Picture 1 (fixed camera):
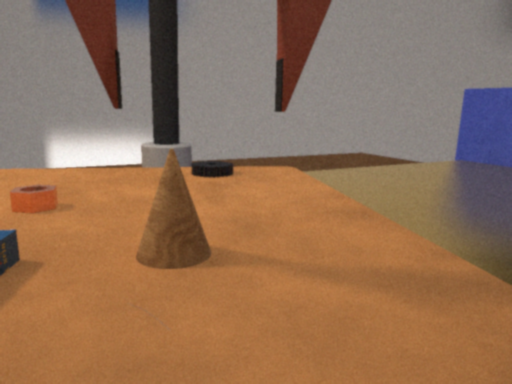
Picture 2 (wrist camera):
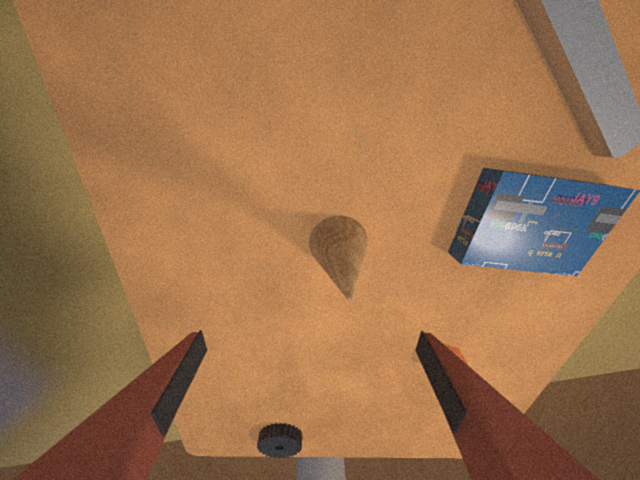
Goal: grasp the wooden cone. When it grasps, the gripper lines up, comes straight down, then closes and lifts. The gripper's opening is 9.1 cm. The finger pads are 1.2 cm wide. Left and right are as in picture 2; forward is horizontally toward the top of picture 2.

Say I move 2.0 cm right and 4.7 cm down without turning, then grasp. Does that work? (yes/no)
yes
